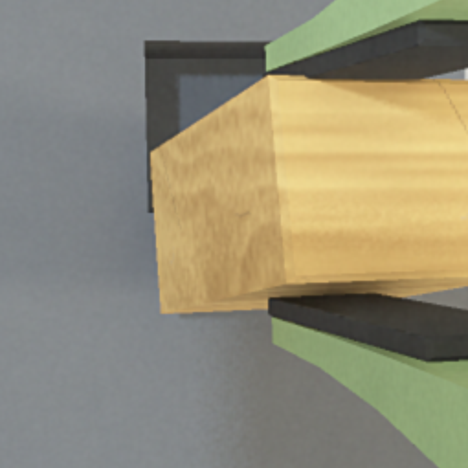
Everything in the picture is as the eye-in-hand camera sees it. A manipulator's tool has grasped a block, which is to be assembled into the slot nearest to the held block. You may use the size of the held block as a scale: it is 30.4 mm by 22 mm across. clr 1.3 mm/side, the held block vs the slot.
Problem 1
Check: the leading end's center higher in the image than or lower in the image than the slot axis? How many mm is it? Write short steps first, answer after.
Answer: Leading end at (256, 230), slot at (256, 125)
Gap along the axis ≈ 5.7 mm
Pushed straight in, it lands at (244, 229)
Its miss has a component of 103.1 px down in the image
Scale that way ≈ 6.89 px/mm
Offset = 103.1 / 6.89 = 15.0 mm
Answer: 15.0 mm lower

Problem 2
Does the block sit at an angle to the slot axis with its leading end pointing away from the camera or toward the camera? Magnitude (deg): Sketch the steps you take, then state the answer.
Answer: Leading end at (256, 230)
30 mm back along its center line: (358, 193)
If it were straight, that would be at (336, 236)
The difference has a component of 27.0 px away from the camera
At about 8.12 px/mm, that's 27.0 / 8.12 = 3.3 mm
Its back end leans asin(3.3 / 30) = 6° that way, so its leading end points toward the camera
Answer: 6 degrees toward

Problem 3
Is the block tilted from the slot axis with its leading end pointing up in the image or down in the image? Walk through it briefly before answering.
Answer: Leading end at (256, 230)
30 mm back along its center line: (358, 193)
If it were straight, that would be at (336, 236)
The difference has a component of 41.2 px up in the image
At about 8.65 px/mm, that's 41.2 / 8.65 = 4.8 mm
Its back end leans asin(4.8 / 30) = 9° that way, so its leading end points down in the image
Answer: Down

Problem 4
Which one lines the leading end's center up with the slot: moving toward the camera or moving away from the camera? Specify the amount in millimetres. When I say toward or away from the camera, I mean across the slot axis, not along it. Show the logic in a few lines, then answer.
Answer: Leading end at (256, 230), slot at (256, 125)
Gap along the axis ≈ 5.7 mm
Pushed straight in, it lands at (244, 229)
Its miss has a component of 19.5 px toward the camera
Scale that way ≈ 6.59 px/mm
Offset = 19.5 / 6.59 = 3.0 mm
Answer: 3.0 mm away
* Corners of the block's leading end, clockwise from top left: (153, 159), (341, 158), (355, 299), (163, 308)
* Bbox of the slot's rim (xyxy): [144, 40, 364, 212]
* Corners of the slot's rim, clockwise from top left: (144, 40), (360, 42), (364, 207), (147, 212)
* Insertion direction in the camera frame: [-0.22, 0.02, 0.98]
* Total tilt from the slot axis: 11 degrees
